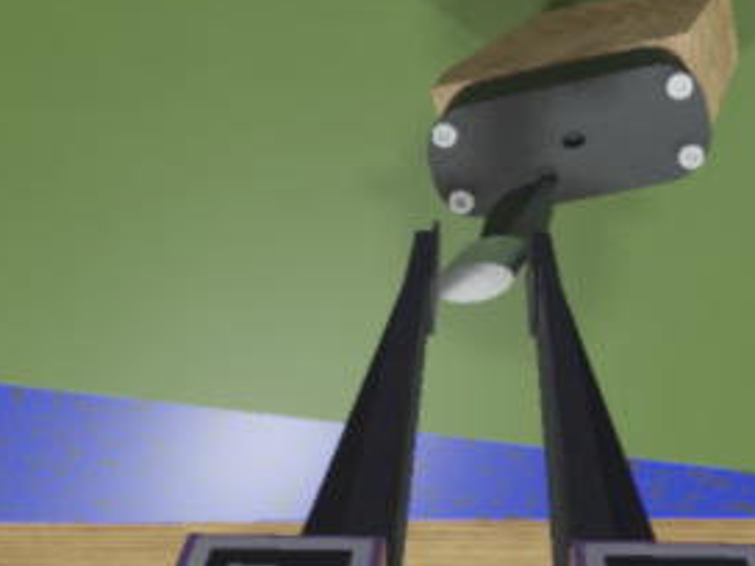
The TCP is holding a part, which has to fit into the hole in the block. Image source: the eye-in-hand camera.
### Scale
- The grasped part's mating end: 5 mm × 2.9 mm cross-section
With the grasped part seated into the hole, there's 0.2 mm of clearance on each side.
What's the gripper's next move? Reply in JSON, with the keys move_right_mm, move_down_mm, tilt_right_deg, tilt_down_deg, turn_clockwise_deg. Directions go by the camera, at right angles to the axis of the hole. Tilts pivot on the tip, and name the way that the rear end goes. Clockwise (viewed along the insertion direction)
{"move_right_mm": 5.3, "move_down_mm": -5.7, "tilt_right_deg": 12, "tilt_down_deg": -3, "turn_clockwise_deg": 4}
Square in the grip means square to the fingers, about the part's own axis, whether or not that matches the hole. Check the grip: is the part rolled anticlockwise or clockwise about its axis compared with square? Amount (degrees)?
Can't tell exactly from this view: probably between 7° clockwise and 24° anticlockwise. A closer look or another angle would help.
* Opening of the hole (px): [573, 140]
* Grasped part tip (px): [548, 180]
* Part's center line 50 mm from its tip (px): [483, 268]
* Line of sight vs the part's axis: 22°
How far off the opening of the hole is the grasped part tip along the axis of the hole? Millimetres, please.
Unclear when looking along the axis: probably 0 to 23 mm. A side view would help.
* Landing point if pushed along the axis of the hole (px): [549, 163]
